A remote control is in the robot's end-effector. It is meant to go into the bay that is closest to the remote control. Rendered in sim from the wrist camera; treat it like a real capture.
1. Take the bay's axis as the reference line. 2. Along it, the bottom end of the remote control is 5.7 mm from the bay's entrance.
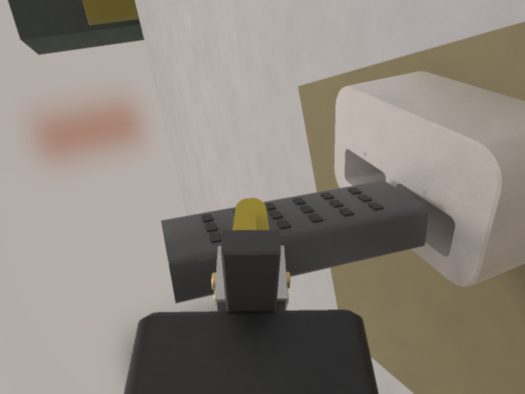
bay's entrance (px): (421, 218)
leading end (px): (401, 211)
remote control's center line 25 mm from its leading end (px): (345, 222)
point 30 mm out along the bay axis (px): (357, 239)
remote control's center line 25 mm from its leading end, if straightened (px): (348, 228)
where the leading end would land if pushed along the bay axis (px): (412, 207)
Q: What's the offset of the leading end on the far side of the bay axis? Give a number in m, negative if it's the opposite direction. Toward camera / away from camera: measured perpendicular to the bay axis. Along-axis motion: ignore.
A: 0.003
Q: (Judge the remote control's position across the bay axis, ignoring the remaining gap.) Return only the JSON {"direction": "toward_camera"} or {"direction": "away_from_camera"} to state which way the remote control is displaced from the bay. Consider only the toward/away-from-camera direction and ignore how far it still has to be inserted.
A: {"direction": "away_from_camera"}
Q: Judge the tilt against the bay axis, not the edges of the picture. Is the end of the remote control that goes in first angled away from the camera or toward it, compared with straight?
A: toward
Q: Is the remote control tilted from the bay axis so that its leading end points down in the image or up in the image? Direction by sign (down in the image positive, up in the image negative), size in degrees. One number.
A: 6
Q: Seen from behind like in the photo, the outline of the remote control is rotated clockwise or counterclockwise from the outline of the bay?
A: counterclockwise
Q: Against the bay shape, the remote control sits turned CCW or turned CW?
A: CCW
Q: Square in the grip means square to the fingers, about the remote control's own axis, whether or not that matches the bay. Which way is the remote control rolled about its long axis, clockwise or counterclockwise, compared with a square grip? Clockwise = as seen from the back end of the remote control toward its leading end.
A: counterclockwise
